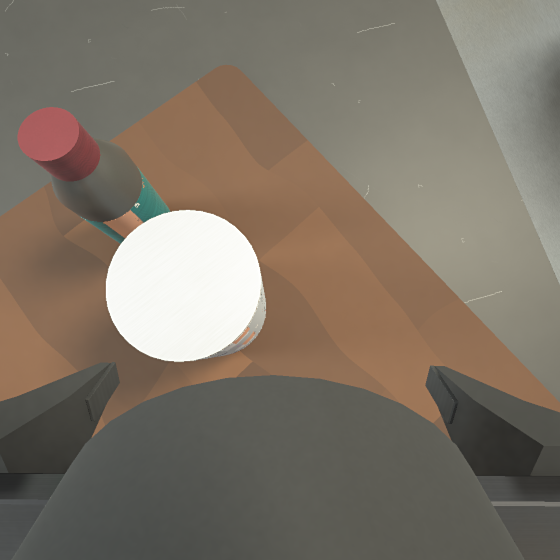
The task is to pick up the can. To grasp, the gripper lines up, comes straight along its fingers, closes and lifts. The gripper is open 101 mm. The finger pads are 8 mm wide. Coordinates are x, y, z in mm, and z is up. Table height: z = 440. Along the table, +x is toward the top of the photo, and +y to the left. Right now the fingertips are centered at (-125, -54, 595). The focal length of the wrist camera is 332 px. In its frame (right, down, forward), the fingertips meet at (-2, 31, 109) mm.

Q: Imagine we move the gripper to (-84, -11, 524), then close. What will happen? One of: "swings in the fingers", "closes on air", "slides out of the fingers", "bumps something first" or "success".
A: success

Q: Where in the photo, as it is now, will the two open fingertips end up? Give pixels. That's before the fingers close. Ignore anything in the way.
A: (106, 286) and (288, 288)

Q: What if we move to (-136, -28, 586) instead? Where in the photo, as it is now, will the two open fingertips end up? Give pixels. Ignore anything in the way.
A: (50, 401) and (344, 404)

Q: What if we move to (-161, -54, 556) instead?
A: (152, 452) and (393, 454)

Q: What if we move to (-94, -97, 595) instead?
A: (253, 279) and (542, 283)

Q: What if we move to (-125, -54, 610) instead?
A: (93, 376) and (450, 379)
